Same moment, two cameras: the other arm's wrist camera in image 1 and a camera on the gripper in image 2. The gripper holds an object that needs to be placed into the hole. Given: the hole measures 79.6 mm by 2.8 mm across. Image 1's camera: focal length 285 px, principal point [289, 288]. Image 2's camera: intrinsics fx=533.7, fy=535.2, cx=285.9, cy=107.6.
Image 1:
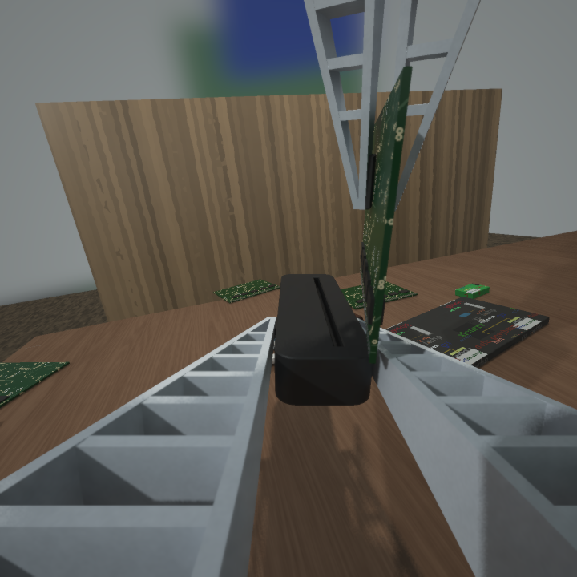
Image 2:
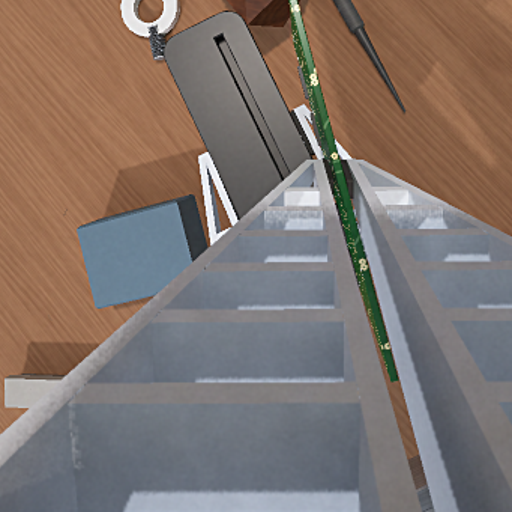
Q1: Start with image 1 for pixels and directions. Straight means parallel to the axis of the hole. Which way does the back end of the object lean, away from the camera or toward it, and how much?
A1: Toward the camera, 4.4 degrees.
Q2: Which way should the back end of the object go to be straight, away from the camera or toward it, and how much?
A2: Away from the camera, 4.4 degrees.
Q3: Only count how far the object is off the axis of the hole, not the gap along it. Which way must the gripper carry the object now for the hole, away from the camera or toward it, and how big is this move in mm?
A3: Away from the camera, 10 mm.
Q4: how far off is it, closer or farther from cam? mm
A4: closer, 10 mm
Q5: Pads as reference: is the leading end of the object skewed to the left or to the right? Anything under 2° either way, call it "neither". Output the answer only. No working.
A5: neither
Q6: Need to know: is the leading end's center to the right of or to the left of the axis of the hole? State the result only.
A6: right
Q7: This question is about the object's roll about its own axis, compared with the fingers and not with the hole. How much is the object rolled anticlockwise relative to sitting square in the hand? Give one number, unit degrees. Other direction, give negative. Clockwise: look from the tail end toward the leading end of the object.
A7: 14.4
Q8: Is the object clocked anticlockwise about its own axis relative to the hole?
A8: no
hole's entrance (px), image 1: [324, 300]
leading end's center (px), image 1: [365, 302]
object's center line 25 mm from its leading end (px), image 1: [371, 238]
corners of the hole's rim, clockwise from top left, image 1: [313, 277], [318, 277], [343, 345], [334, 345]
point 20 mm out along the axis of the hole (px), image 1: [325, 255]
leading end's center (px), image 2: [326, 159]
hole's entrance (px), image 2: [269, 143]
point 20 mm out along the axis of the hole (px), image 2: [264, 142]
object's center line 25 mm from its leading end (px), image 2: [331, 167]
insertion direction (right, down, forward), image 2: [0.05, 0.08, 1.00]
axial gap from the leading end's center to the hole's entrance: 4 mm
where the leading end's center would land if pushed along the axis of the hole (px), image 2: [326, 159]
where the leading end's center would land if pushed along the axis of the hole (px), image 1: [364, 312]
